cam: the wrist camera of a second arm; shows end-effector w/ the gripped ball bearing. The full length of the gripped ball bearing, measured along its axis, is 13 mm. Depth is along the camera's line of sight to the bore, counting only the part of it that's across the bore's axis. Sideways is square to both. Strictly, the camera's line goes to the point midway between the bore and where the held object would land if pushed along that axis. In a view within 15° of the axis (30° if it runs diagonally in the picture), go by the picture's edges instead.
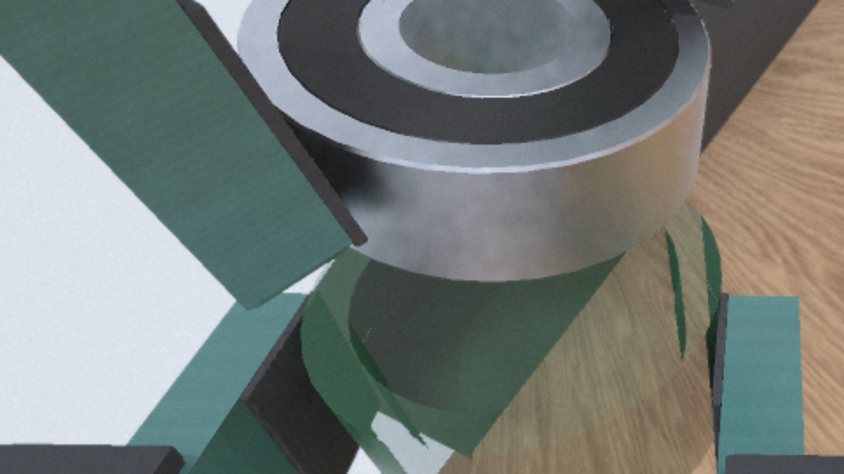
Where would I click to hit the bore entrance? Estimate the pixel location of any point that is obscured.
x=516, y=279
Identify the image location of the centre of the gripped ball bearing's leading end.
x=504, y=137
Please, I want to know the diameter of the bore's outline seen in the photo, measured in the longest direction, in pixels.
335
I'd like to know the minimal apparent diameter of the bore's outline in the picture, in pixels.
224
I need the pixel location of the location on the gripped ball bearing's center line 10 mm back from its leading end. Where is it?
x=493, y=51
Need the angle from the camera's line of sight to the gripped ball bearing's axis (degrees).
53
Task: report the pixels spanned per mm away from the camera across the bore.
5.1
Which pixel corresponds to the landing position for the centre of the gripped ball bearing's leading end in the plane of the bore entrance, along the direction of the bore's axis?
x=549, y=282
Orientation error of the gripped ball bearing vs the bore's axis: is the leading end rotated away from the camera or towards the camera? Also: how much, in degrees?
5° away
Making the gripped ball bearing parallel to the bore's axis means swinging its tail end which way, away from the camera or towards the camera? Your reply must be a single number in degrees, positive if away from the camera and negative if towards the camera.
5
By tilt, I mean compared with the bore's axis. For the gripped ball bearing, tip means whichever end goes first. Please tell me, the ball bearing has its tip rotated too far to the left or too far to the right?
Too far to the left.
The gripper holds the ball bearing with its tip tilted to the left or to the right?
The tip is tilted to the left.
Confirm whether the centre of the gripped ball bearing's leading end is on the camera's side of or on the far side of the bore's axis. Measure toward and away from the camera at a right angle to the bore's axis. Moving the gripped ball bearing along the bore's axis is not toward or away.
camera's side
